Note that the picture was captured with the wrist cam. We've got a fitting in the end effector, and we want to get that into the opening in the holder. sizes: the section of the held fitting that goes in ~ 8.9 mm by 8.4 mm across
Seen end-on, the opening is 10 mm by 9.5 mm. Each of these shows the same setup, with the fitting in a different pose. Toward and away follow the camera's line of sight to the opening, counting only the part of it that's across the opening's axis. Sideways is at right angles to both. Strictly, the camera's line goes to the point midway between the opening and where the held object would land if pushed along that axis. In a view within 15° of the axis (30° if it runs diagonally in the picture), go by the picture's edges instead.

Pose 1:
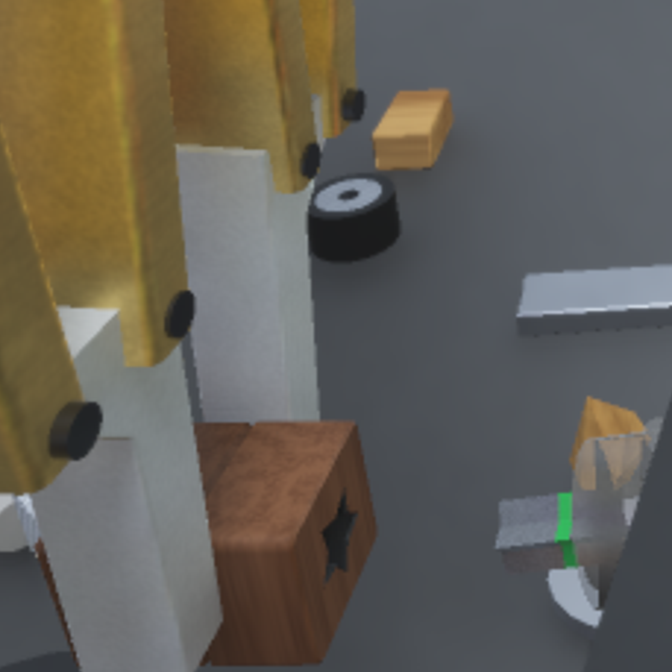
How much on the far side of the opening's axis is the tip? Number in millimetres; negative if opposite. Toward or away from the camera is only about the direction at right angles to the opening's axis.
1.9
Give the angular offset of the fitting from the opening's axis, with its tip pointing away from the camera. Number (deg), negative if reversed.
5.5
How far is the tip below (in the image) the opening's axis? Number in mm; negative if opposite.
-0.2
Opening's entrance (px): [339, 537]

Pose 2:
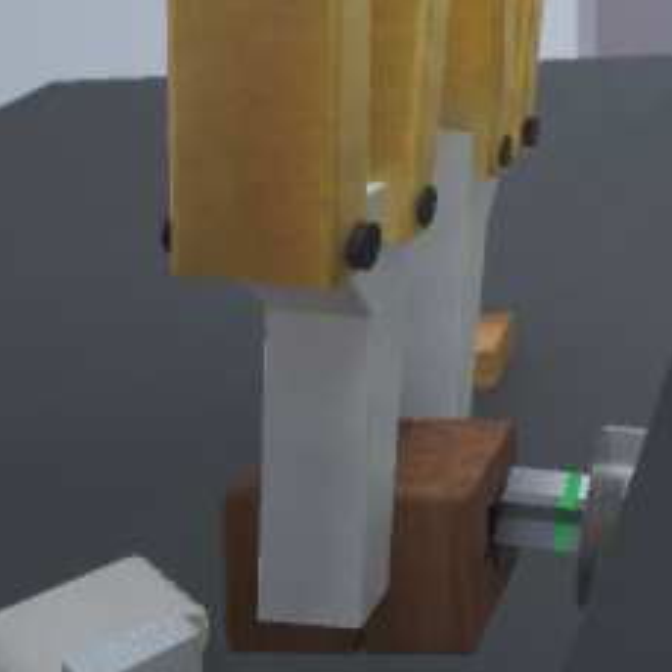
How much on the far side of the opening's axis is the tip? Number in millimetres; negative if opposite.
0.4
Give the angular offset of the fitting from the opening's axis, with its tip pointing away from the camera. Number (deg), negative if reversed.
-3.1
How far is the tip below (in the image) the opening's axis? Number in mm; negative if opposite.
-2.7
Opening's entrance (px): [495, 529]

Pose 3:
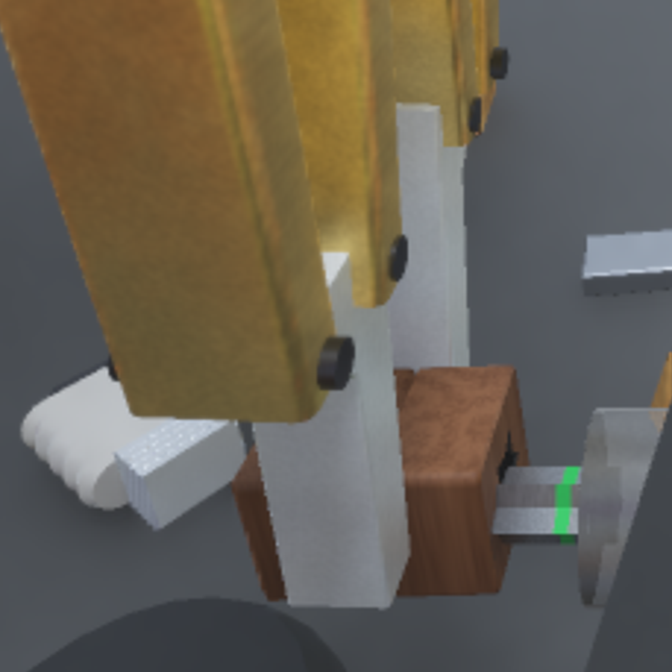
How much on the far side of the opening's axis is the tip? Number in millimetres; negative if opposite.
-3.2
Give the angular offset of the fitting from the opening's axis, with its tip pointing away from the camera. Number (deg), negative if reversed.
0.6
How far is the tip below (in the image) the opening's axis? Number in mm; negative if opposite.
3.5
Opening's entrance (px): [507, 475]

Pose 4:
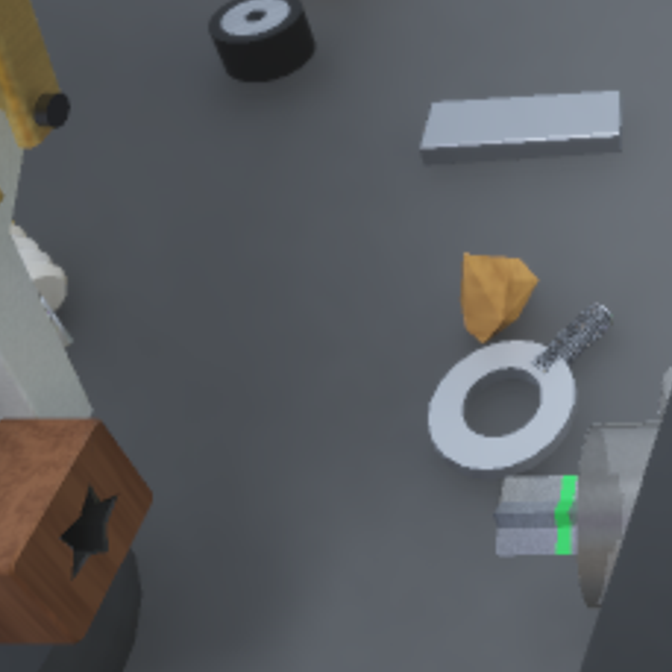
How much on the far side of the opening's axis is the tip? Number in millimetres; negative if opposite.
-2.6
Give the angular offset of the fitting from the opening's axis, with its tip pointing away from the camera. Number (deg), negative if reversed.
1.7
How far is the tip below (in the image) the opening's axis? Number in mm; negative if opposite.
-1.4
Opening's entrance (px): [90, 529]

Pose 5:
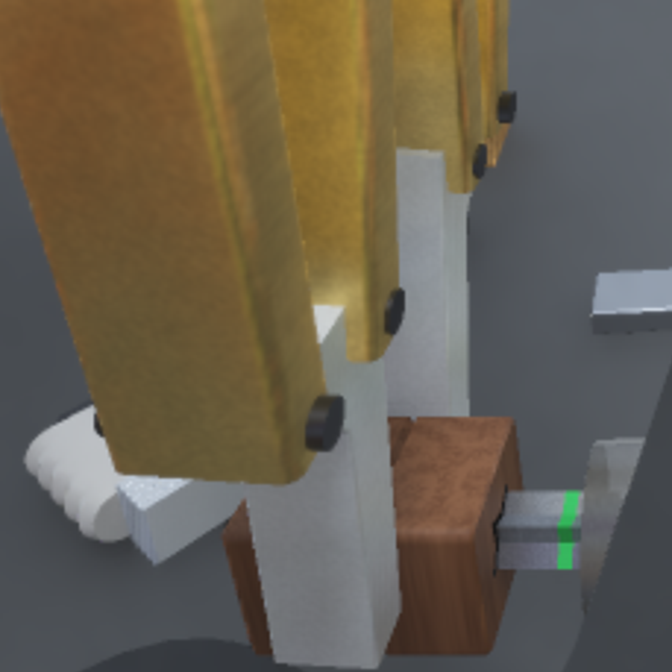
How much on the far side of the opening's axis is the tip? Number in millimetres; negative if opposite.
0.0
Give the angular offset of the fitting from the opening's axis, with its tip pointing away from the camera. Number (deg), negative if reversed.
0.0
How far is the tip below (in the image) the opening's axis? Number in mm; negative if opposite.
0.0
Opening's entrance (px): [503, 530]

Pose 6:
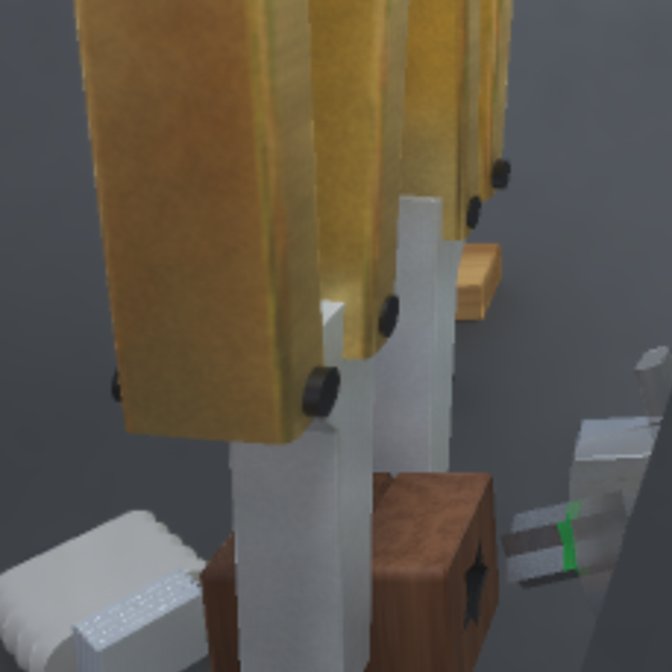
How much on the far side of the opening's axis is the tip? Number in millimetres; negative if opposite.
-3.1
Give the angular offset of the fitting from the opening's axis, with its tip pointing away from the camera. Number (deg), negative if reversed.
10.7
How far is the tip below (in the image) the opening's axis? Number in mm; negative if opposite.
-3.8
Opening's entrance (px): [475, 587]

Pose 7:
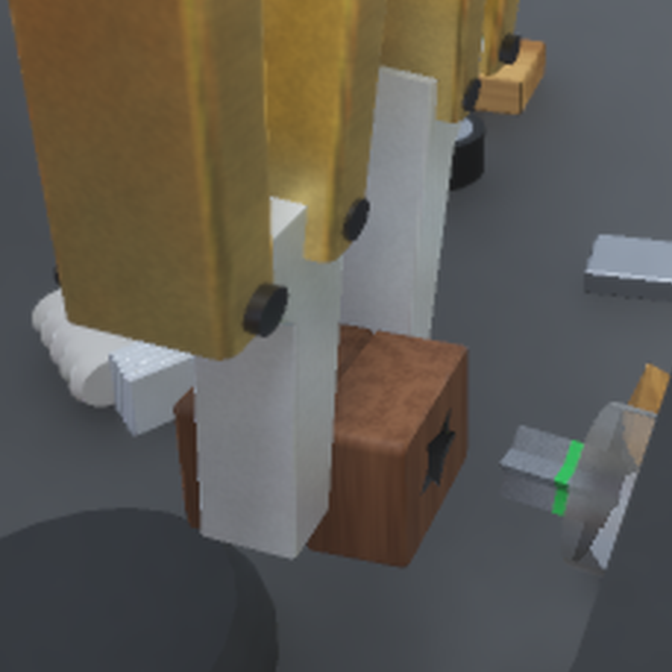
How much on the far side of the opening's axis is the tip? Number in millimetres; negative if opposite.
1.2
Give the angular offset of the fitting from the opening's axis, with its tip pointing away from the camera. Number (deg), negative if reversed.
5.8
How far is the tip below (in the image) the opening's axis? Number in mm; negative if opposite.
-1.1
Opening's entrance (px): [439, 453]

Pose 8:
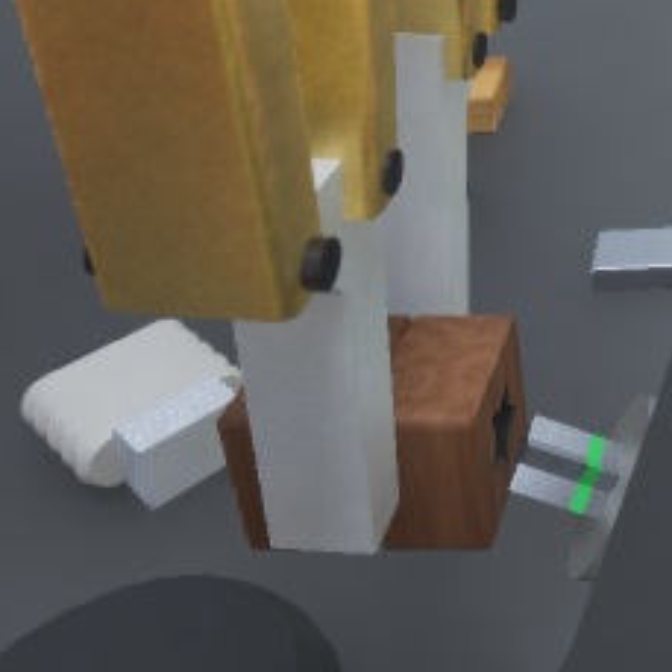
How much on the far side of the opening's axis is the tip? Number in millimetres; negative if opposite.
-3.6
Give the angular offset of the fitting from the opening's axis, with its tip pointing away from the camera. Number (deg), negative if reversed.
-22.6
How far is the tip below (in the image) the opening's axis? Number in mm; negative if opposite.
2.9
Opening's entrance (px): [503, 427]
